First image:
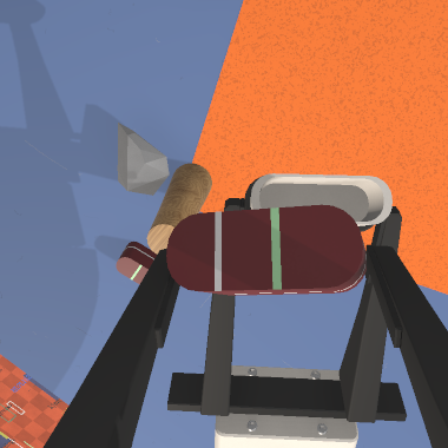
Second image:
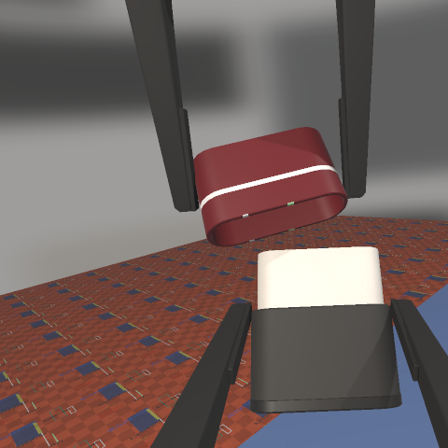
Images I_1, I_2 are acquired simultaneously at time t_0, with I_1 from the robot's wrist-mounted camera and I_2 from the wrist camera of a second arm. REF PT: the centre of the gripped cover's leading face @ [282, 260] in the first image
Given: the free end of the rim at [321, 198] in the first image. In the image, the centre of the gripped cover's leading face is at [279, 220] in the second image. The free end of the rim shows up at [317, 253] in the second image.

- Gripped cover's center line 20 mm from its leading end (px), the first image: [269, 253]
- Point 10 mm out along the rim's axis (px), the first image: [326, 196]
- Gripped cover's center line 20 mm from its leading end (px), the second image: [265, 177]
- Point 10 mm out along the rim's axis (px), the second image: [316, 230]
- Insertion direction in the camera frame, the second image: [0.04, 0.94, -0.35]
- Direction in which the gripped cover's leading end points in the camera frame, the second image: [0.30, 0.84, -0.46]
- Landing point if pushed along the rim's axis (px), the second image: [280, 241]
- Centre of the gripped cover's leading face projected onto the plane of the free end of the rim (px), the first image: [280, 259]
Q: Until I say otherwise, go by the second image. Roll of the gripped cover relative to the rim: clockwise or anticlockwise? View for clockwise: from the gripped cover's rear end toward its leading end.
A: Anticlockwise
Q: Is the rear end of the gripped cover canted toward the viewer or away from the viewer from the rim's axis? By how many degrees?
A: Away, 8 deg
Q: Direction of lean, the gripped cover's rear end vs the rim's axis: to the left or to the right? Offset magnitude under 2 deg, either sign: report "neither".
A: Left
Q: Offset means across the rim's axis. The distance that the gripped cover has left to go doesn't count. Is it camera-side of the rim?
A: Yes.
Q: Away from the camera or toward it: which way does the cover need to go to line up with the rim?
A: away
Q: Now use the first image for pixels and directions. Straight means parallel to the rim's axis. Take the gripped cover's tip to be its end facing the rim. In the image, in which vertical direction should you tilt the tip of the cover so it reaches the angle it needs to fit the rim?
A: Up
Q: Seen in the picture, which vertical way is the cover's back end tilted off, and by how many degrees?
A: Up, 8°
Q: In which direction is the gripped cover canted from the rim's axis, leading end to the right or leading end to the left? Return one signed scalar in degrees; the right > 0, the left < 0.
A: +15
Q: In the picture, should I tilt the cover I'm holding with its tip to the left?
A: Yes
